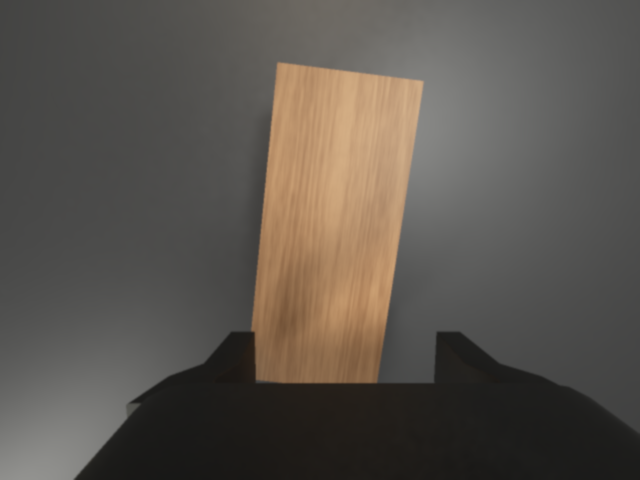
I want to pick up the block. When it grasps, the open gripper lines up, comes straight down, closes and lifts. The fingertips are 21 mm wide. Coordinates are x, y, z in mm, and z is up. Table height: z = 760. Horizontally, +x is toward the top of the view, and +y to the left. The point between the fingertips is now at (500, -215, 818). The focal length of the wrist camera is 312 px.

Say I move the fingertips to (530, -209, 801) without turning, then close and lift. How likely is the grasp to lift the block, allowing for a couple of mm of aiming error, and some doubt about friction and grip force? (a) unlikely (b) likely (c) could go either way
b

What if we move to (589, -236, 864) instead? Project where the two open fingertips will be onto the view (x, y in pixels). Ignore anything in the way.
(299, 71) and (630, 71)

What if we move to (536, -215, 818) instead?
(253, 267) and (439, 267)

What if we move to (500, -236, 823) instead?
(307, 362) and (493, 362)

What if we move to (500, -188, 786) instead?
(215, 324) and (357, 324)

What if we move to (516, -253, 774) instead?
(343, 287) and (477, 287)

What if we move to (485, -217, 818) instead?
(261, 394) and (438, 394)

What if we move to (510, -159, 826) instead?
(96, 342) and (290, 342)
